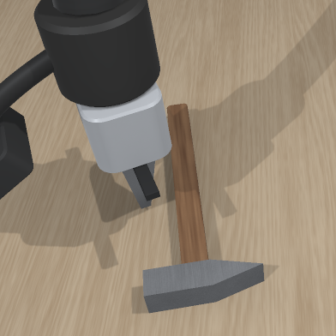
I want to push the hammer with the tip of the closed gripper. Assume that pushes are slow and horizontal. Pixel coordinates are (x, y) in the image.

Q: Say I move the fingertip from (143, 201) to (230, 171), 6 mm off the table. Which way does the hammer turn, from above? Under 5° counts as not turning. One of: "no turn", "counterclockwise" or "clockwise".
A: clockwise
